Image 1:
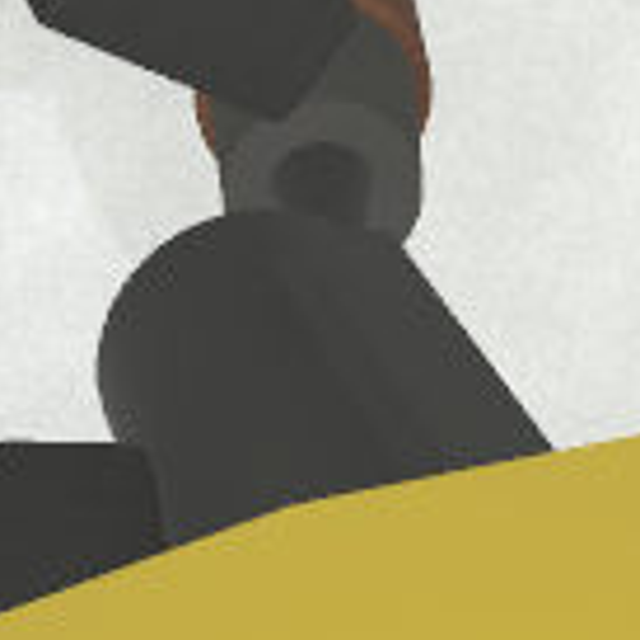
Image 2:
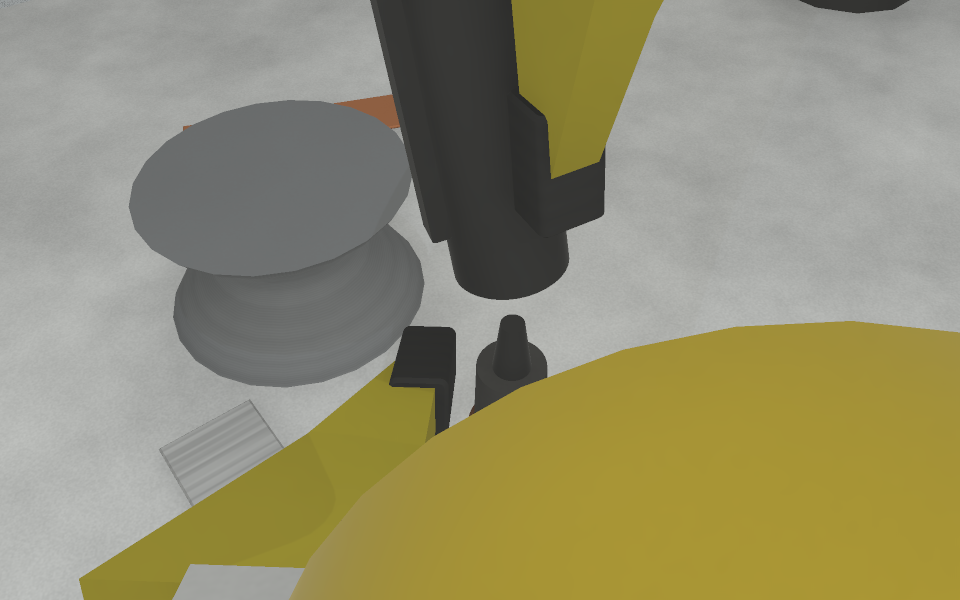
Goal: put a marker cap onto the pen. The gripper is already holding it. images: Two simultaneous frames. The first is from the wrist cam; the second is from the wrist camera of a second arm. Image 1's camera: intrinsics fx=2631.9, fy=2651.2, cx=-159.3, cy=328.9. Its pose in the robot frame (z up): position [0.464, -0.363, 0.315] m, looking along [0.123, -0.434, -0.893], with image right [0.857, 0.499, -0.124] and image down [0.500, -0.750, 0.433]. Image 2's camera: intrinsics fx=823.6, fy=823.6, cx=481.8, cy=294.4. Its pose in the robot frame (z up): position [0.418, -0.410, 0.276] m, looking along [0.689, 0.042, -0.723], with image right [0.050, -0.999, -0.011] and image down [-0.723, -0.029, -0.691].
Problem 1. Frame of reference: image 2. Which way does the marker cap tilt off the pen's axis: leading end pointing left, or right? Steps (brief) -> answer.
Leading end at (511, 264)
30 mm back along its center line: (476, 49)
If it were straight, that would be at (515, 64)
The difference has a component of 40.5 px left
At about 9.14 px/mm, that's 40.5 / 9.14 = 4.4 mm
Its rear end leans asin(4.4 / 30) = 8° that way, so its leading end points right
Final answer: Right
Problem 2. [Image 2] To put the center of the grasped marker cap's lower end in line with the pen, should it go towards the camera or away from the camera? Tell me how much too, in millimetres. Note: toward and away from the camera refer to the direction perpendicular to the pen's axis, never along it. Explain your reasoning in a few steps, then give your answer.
Image 2: leading end at (511, 264), pen at (512, 323)
Image 1: leading end at (253, 357), pen at (329, 266)
Let g be the gap along the axis, d the offset away from image 2's camera, and s the offset to the right in image 2
s ≈ -0.4 mm
In image 2 it looks 7.8 mm out along the axis: 0.67 g + 0.75 d = 7.8
In image 1 it looks -4.0 mm across the axis (right is positive): 0.77 d - 0.63 s = -4.0
Solving: g = 17.8 mm, d = -5.5 mm
Final answer: Away, 5.5 mm
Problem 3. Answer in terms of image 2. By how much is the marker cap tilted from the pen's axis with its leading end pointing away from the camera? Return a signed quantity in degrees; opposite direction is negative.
-8
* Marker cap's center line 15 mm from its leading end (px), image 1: (326, 492)
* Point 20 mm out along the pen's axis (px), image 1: (346, 438)
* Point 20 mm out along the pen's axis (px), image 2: (515, 226)
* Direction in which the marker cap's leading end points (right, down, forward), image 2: [0.15, 0.78, 0.61]
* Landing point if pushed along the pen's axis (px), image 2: (509, 351)
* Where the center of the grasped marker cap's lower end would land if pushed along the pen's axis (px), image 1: (248, 210)
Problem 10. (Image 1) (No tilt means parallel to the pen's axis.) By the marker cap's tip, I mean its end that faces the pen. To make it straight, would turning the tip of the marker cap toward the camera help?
Yes
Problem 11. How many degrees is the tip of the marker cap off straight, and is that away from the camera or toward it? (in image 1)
2°, away from the camera
